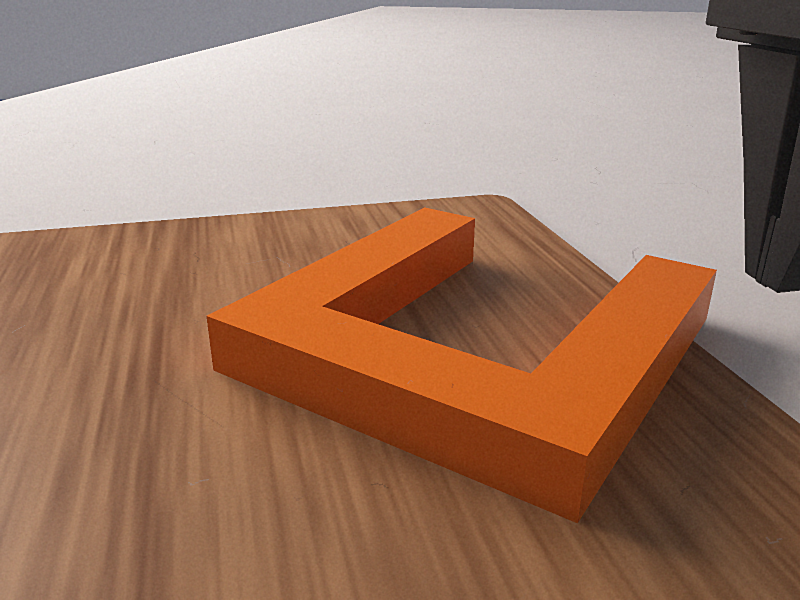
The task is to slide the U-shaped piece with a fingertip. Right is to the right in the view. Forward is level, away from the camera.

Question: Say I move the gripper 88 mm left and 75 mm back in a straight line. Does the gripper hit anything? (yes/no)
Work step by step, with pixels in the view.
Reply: Path of the gripper's tip: (777, 282) to (550, 416)
Height above the table: 13 mm to 13 mm
After 24 mm, a finger hits the U-shaped piece at (708, 280).
Answer: yes
